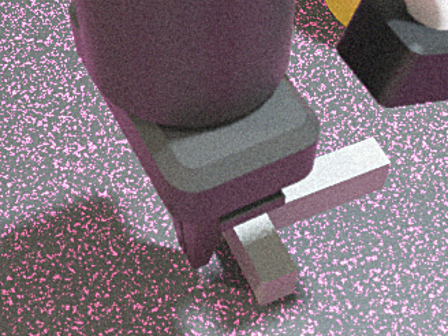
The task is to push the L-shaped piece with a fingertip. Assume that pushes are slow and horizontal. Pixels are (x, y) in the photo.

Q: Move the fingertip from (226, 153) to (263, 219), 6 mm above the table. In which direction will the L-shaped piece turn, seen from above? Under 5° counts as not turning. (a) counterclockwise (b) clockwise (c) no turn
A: a
